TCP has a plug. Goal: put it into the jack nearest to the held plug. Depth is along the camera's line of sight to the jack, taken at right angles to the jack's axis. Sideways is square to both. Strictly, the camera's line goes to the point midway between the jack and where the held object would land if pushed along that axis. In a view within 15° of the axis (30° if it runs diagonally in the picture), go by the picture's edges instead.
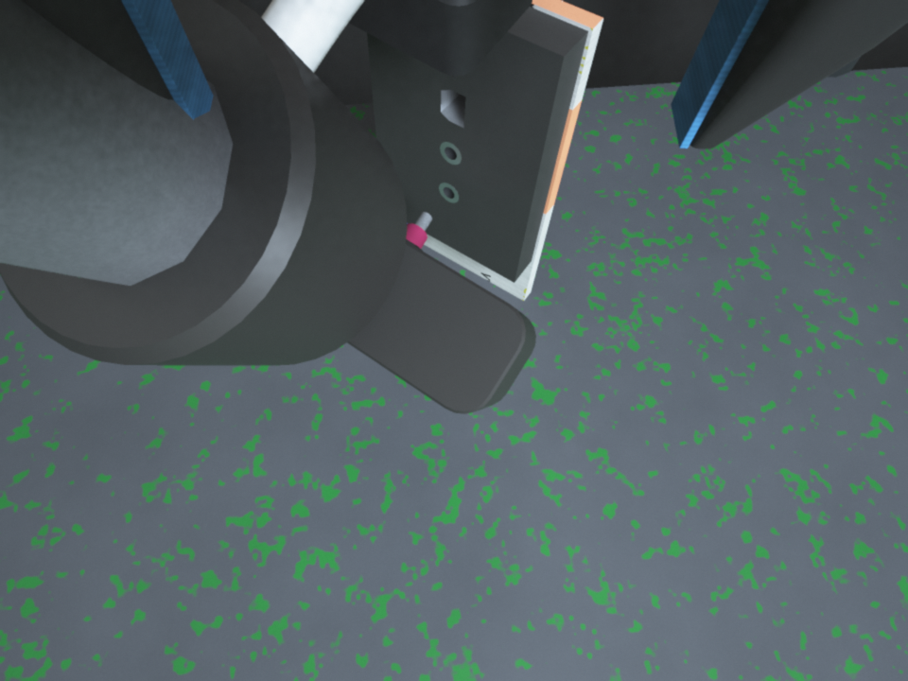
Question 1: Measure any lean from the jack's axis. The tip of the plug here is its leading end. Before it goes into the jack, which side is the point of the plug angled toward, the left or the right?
It's angled toward the left.
